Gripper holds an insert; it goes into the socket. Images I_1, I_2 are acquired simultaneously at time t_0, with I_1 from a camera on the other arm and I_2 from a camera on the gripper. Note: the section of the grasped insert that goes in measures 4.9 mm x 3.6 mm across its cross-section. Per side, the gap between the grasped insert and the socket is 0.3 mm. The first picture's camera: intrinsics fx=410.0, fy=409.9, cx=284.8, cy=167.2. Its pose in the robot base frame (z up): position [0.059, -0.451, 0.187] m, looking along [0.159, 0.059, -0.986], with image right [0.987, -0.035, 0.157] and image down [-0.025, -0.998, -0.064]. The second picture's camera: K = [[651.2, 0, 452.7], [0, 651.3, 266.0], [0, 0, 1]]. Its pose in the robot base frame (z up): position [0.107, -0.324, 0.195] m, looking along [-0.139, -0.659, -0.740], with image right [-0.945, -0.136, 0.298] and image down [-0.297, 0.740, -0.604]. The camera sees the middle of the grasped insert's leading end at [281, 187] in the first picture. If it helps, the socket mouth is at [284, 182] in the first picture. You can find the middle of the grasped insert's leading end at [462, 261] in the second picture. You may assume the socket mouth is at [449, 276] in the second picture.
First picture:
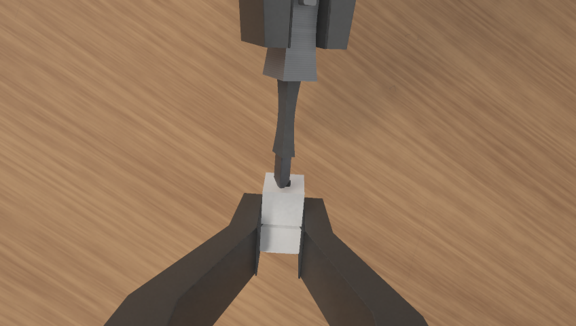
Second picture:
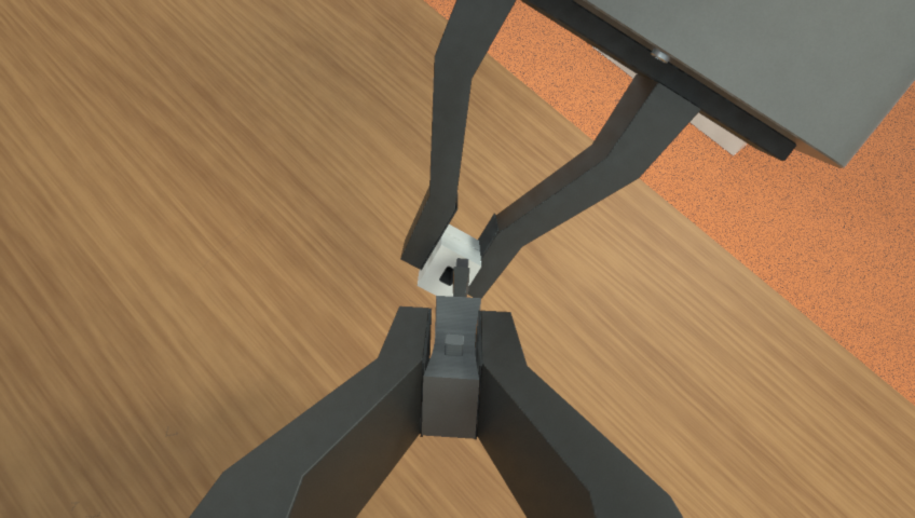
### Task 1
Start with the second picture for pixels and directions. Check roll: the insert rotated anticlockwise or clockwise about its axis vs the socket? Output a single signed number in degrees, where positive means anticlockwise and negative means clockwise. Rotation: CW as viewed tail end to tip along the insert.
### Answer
27
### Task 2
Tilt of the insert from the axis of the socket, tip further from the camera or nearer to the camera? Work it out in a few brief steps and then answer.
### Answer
Tip at [462, 261]
50 mm back along its center line: [454, 359]
If it were straight, that would be at [464, 344]
The difference has a component of 15.2 px further from the camera
At about 4.02 px/mm, that's 15.2 / 4.02 = 3.8 mm
Its tail end leans asin(3.8 / 50) = 4° that way, so its tip points nearer to the camera
Final answer: Nearer
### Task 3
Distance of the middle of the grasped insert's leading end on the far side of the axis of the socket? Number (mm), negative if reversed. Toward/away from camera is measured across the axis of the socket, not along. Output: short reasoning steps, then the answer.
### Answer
The second picture: tip at [462, 261], socket at [449, 276]
The first picture: tip at [281, 187], socket at [284, 182]
Let g be the gap along the axis, d the offset away from the second picture's camera, and s the offset to the right in the second picture
s ≈ 4.0 mm
In the second picture it looks -4.2 mm out along the axis: 0.38 g + 0.92 d - 0.03 s = -4.2
In the first picture it looks -1.4 mm out along the axis: 0.9 g + 0.38 d - 0.22 s = -1.4
Solving: g = 1.6 mm, d = -5.1 mm
Final answer: -5.1
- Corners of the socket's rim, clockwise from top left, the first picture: [278, 178], [290, 179], [290, 186], [277, 186]
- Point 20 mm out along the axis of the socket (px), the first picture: [288, 125]
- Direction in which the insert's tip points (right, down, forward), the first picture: [-0.07, 0.95, 0.32]
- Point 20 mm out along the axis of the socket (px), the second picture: [448, 304]
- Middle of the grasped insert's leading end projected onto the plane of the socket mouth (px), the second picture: [462, 260]
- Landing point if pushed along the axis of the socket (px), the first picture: [280, 191]
